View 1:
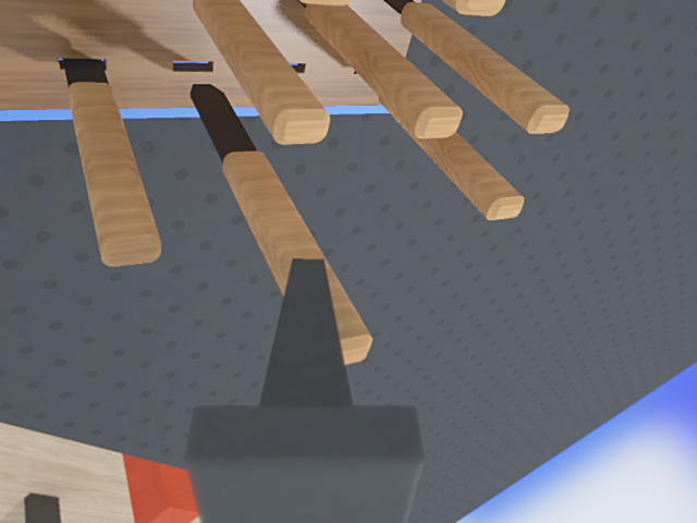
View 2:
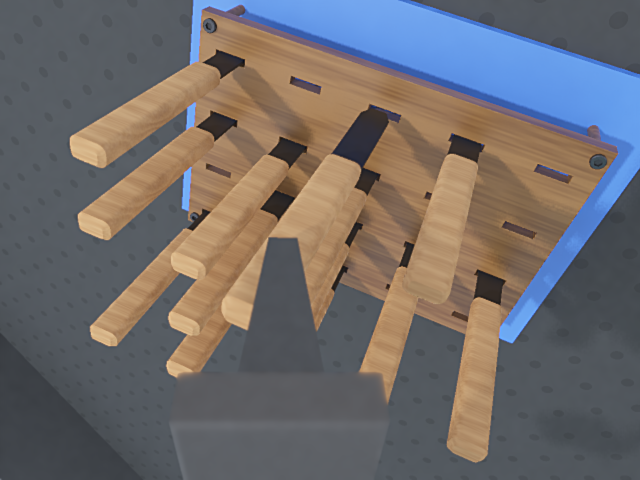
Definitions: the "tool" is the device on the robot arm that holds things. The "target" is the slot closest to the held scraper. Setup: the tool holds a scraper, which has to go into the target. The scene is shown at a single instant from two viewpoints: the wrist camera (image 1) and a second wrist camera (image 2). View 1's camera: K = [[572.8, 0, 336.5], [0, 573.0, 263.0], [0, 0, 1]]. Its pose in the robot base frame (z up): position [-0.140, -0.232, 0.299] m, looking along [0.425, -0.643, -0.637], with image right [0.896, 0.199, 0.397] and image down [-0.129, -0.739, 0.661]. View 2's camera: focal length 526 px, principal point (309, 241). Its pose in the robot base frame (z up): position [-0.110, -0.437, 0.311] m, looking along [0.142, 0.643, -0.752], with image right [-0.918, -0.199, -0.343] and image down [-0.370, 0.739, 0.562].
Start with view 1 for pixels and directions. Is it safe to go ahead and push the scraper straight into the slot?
Not yet. Move the scraper 4.1 mm towards the camera. Then push it straight in.

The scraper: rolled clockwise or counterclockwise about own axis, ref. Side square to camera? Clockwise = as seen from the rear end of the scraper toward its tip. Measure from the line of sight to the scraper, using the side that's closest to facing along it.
Clockwise

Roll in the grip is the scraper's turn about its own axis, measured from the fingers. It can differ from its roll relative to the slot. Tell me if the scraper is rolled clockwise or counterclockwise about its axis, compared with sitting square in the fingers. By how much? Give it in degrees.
Clockwise, 8°
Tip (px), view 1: (201, 84)
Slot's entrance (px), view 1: (193, 66)
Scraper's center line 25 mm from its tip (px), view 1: (218, 116)
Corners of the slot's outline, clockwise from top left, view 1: (173, 61), (213, 61), (212, 71), (173, 71)
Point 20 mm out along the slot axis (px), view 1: (206, 90)
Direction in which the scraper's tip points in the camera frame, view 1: [-0.40, -0.66, 0.64]
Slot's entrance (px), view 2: (384, 113)
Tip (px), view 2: (378, 111)
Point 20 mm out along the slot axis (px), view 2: (373, 131)
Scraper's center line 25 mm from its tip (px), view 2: (364, 134)
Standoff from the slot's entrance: 7.8 mm
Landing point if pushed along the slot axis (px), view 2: (383, 105)
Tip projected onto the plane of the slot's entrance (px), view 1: (197, 75)

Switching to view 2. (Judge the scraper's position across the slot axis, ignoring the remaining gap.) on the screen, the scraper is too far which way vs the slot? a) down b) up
b
